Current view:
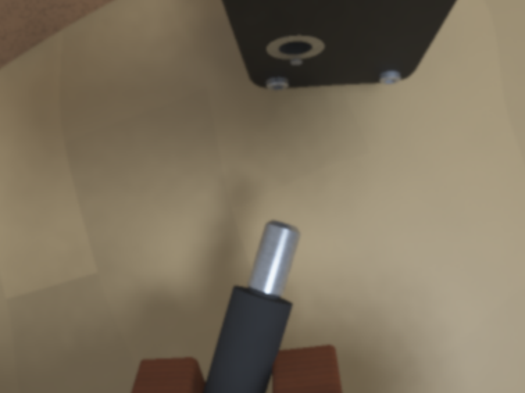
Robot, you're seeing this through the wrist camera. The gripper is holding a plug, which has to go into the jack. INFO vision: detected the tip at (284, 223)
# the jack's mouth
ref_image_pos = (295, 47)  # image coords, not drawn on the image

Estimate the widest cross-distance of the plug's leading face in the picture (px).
26 px

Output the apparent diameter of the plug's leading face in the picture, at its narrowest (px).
1 px

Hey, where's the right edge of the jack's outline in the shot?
(312, 47)

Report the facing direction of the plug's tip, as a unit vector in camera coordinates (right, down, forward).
[0.29, -0.95, 0.12]

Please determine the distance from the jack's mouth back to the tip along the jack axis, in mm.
29.4 mm

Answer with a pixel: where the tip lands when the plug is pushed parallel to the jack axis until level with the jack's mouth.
(274, 38)

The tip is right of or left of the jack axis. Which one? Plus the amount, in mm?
left, 3.3 mm

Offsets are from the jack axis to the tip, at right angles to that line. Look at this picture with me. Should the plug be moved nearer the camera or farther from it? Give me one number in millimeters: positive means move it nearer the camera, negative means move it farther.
-4.2 mm

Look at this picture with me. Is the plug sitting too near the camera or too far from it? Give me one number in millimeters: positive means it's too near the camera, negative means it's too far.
+4.2 mm

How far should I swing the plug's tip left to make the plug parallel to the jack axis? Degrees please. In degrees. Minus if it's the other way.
+21

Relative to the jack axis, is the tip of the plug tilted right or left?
right

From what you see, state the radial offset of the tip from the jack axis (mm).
5.3 mm
